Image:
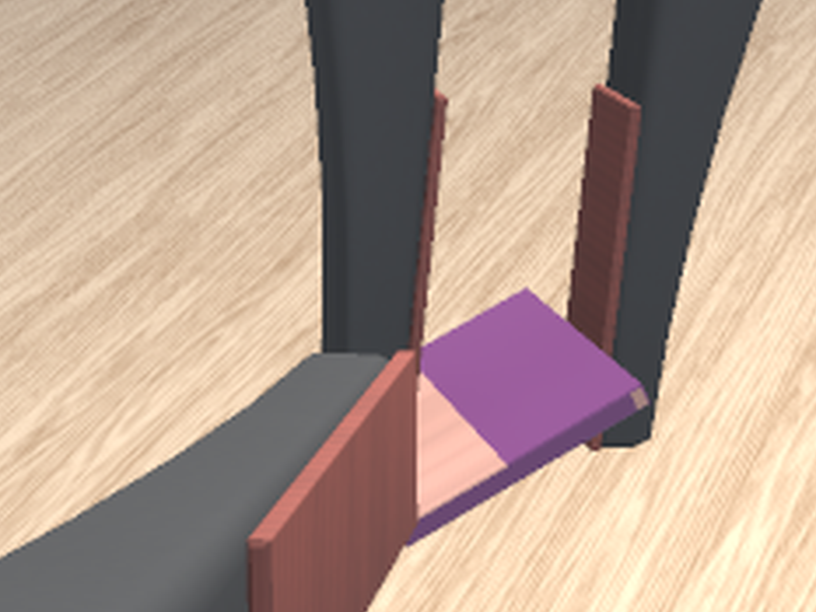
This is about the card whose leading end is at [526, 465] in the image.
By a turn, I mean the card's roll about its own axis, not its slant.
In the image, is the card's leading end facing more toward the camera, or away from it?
Toward

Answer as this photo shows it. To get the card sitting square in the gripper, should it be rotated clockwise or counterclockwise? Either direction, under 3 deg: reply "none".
Clockwise
